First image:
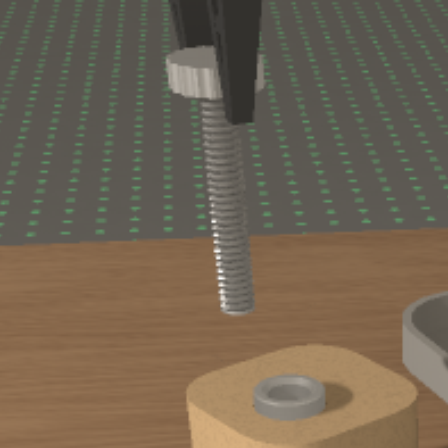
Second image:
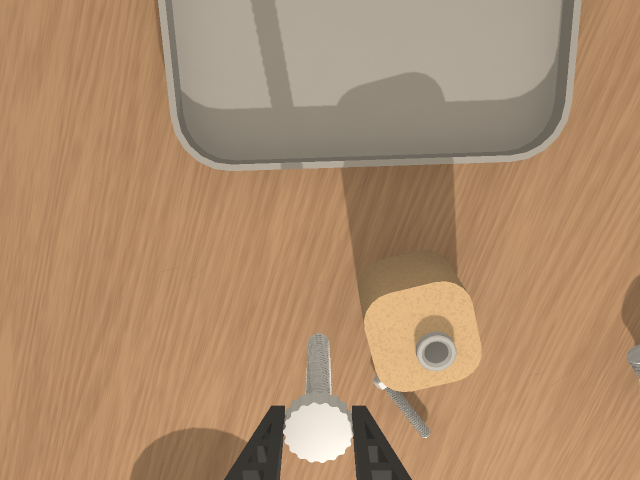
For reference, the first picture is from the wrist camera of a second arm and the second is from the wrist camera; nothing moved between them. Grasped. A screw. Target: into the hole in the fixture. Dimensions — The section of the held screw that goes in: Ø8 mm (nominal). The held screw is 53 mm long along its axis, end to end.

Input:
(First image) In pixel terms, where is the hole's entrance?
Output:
(288, 388)
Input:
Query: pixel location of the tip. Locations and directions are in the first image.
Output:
(238, 309)
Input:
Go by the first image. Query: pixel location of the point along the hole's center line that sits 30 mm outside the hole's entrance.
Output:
(278, 241)
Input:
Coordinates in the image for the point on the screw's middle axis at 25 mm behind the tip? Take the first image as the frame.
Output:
(227, 196)
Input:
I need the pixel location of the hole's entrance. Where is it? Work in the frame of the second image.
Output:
(437, 354)
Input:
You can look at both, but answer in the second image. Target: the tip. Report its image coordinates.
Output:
(318, 342)
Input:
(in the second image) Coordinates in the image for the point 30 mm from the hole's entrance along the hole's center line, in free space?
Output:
(455, 400)
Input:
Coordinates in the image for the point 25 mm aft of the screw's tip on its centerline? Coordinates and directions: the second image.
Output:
(318, 379)
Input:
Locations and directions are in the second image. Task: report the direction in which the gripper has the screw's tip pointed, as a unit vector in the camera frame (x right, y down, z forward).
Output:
[0.00, -0.29, 0.96]
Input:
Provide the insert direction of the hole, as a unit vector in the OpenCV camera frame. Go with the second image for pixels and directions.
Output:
[0.00, -0.29, 0.96]
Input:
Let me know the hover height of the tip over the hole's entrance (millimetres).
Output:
0.1 mm
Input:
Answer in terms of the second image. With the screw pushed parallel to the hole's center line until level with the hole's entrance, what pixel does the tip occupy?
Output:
(318, 342)
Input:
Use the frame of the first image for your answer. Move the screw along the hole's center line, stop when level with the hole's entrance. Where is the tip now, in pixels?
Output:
(238, 309)
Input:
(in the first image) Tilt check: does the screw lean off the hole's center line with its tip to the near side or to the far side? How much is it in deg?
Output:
0.0°
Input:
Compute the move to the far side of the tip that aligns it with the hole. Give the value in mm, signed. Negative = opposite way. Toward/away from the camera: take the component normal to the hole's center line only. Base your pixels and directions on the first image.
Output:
-42.1
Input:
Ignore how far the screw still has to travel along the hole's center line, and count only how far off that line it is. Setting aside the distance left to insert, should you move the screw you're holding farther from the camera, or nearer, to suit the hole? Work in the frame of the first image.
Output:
Nearer
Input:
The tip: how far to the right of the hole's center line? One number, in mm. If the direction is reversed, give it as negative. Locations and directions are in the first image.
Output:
-9.2
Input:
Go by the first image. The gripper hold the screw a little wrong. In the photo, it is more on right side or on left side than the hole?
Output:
Left side
